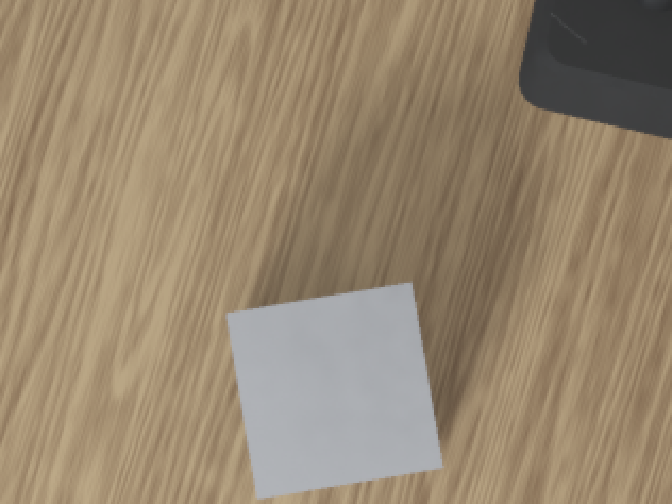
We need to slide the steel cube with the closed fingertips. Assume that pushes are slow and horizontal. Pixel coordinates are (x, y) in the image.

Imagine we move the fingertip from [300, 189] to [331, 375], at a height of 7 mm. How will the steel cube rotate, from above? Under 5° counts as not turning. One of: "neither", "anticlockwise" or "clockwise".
neither
